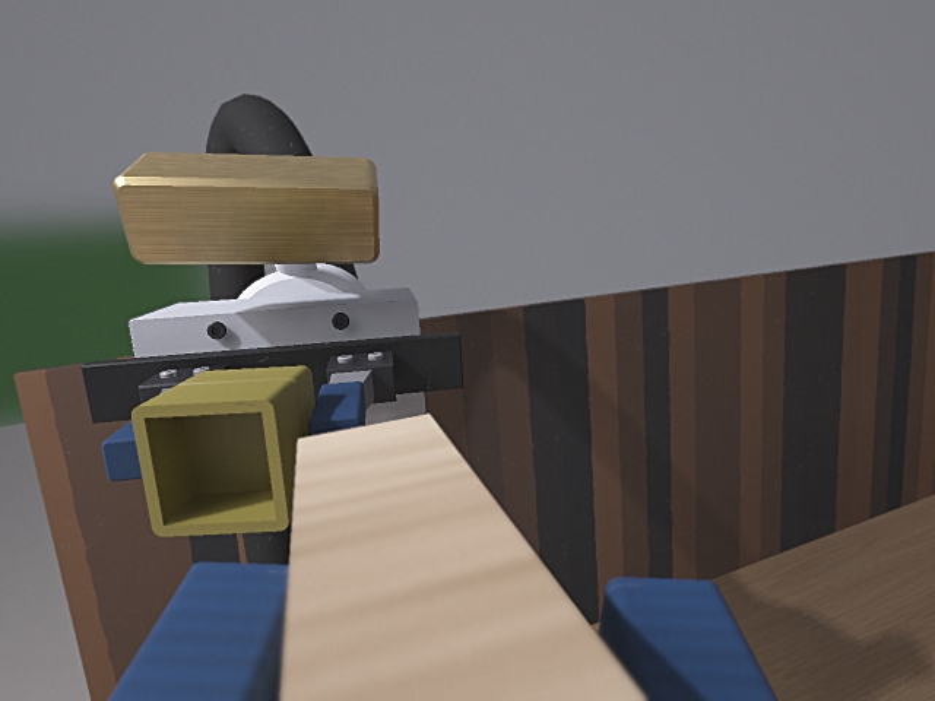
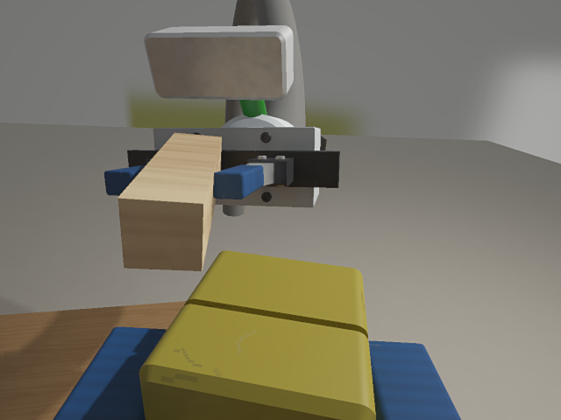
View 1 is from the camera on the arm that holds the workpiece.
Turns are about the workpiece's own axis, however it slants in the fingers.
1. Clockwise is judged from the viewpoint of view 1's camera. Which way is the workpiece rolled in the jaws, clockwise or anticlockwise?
anticlockwise
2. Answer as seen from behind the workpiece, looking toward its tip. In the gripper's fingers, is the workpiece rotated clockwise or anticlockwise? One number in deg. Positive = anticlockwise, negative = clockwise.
9
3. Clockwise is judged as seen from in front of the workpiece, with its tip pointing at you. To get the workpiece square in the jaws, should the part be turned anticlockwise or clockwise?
anticlockwise
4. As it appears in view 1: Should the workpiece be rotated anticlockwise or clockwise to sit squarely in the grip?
clockwise
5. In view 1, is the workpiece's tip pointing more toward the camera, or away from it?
away
